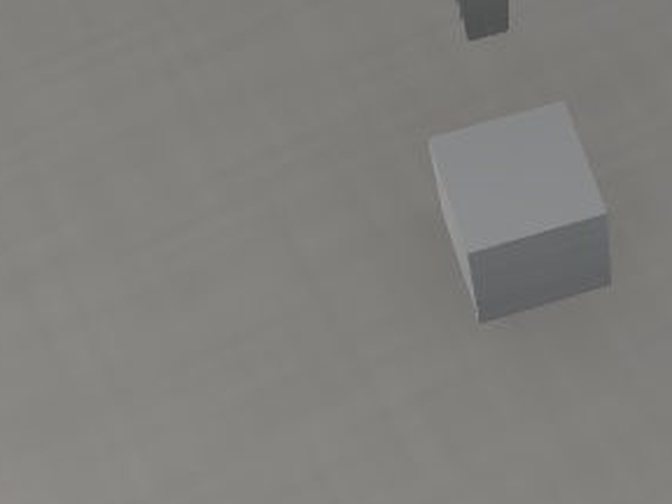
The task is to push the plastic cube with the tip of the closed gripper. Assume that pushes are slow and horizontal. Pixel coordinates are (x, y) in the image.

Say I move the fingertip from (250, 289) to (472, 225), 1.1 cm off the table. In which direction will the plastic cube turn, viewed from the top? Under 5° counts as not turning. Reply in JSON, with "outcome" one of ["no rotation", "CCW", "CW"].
{"outcome": "no rotation"}
